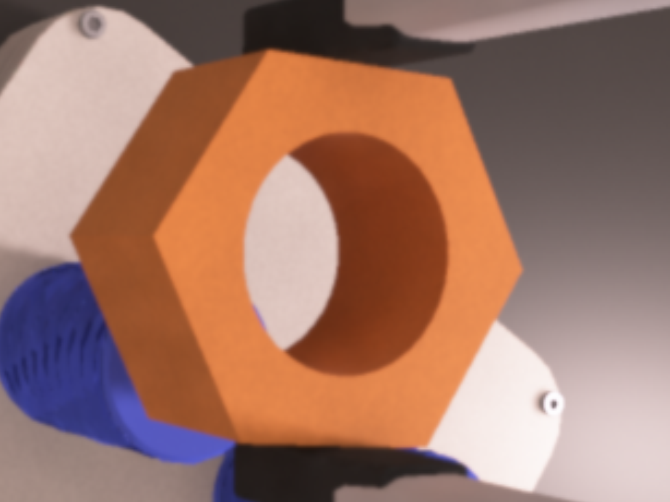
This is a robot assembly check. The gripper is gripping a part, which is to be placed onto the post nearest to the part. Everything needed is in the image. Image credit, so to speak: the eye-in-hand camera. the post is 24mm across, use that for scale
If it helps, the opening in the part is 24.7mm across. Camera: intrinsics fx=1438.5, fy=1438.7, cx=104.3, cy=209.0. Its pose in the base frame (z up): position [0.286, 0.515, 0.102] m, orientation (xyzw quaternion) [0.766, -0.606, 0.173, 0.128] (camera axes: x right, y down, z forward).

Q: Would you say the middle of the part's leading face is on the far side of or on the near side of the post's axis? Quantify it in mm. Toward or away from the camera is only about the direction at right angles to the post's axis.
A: Far side, 0.1 mm

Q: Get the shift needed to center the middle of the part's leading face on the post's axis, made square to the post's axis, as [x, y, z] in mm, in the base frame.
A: [-13.8, -1.6, 0.0]

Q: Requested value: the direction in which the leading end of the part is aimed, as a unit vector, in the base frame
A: [0.00, 0.00, -1.00]

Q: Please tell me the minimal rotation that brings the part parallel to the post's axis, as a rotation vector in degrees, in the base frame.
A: [0, 0, 0]

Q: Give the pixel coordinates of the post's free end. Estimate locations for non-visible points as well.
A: (191, 366)

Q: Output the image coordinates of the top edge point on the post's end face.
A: (200, 275)

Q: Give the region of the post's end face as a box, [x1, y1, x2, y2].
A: [109, 275, 269, 457]

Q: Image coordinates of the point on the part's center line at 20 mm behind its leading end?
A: (347, 253)

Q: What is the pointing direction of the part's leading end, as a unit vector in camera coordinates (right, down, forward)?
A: [-0.42, 0.01, 0.91]

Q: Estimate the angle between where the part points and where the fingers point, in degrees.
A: 0°

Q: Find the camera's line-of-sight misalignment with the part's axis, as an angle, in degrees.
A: 30°

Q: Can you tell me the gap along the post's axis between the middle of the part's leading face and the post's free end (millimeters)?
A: 10.1 mm

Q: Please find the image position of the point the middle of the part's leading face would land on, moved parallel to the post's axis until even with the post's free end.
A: (203, 250)

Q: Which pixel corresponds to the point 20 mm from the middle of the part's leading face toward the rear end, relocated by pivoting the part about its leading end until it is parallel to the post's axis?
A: (347, 253)

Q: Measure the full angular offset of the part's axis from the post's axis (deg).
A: 0°
